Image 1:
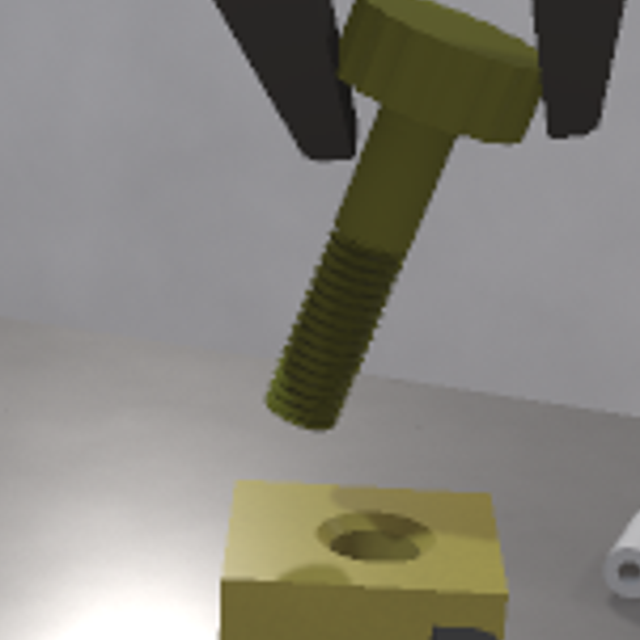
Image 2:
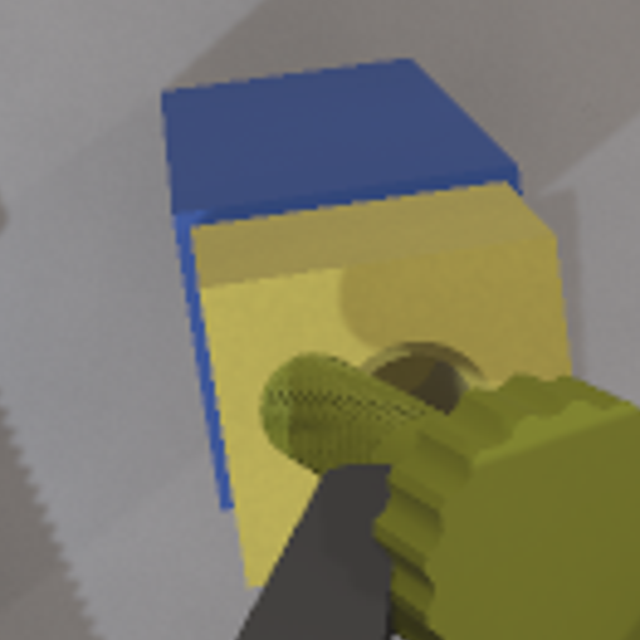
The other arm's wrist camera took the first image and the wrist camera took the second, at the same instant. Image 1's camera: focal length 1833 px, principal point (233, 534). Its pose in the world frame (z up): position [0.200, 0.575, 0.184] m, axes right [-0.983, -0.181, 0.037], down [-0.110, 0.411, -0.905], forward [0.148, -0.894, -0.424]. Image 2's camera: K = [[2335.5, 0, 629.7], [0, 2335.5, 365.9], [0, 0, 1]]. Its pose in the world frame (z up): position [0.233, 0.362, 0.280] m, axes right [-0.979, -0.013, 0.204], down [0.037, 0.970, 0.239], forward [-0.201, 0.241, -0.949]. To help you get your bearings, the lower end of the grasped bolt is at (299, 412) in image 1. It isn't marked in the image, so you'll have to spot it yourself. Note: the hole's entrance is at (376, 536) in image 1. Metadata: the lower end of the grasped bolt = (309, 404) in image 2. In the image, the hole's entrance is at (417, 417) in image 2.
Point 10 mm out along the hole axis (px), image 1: (383, 444)
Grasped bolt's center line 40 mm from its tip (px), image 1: (453, 34)
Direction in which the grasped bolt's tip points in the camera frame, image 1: [-0.33, 0.83, 0.44]
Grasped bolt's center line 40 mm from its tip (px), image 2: (573, 560)
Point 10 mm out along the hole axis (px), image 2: (433, 452)
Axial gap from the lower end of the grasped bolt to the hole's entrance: 10.8 mm
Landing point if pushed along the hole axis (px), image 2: (299, 368)
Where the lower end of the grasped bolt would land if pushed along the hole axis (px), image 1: (294, 510)
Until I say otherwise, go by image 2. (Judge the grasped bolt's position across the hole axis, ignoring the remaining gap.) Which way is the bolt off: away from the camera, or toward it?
toward
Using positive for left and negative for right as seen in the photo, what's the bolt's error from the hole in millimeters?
+7.1 mm
